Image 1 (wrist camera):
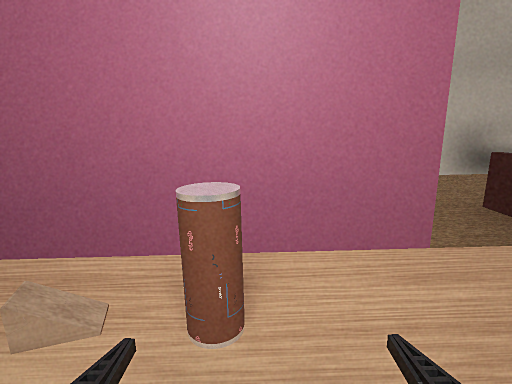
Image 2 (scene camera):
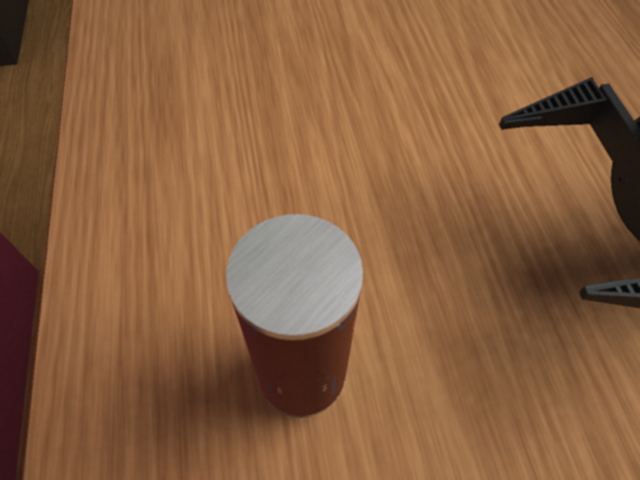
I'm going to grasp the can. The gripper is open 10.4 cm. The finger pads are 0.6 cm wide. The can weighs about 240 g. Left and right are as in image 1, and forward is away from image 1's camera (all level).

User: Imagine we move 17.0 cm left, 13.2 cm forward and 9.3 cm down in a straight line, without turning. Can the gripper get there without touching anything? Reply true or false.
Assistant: false
